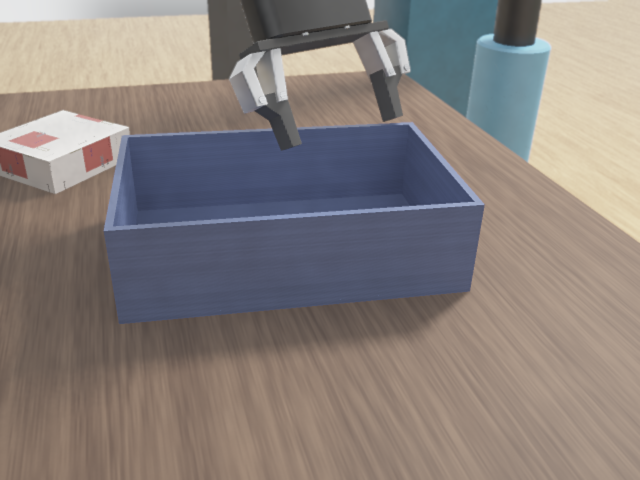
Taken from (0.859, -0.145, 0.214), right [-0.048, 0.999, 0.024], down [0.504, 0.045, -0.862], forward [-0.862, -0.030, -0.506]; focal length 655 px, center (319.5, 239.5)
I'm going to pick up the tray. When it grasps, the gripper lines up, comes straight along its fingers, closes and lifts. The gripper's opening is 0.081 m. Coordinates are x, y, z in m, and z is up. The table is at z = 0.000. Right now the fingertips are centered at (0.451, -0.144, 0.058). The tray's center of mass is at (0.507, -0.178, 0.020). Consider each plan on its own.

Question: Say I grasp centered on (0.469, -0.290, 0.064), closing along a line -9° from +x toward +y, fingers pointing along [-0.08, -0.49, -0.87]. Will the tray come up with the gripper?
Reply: No.

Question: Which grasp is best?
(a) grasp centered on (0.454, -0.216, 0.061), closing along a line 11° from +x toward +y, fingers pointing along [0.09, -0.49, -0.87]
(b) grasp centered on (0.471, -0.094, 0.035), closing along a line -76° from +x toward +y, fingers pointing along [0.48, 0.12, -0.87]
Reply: (b)

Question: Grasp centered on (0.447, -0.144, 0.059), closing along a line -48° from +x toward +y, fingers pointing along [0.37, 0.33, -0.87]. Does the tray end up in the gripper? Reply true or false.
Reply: false

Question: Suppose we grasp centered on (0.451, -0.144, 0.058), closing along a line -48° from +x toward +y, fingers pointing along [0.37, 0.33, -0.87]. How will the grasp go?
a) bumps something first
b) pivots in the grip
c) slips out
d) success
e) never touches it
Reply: c

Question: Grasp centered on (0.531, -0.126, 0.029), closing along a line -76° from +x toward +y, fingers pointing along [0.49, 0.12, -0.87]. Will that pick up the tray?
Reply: No.

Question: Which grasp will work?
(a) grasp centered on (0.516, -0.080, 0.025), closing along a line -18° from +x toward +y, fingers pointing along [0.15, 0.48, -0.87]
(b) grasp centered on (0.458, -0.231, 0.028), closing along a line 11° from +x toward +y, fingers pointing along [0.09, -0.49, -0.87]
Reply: (b)

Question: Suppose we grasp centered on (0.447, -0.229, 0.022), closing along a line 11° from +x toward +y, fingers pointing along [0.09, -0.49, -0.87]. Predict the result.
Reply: It's held firmly, and lifts cleanly.
